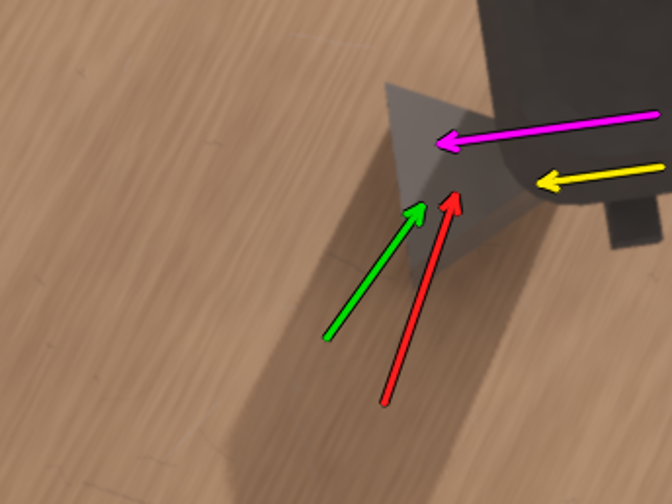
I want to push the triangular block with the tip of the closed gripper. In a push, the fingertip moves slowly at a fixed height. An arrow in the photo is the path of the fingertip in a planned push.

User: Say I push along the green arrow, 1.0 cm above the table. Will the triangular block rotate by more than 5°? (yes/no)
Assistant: no
